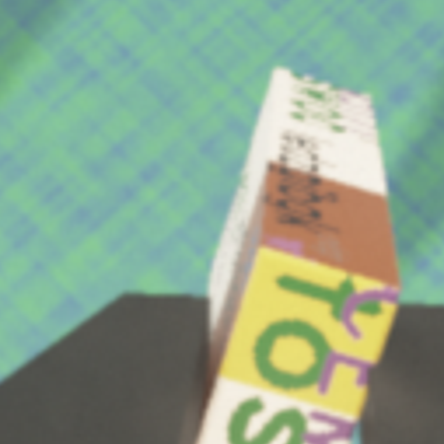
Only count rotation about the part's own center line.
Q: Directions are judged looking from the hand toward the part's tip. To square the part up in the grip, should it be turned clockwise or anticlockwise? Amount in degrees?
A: anticlockwise, 15°
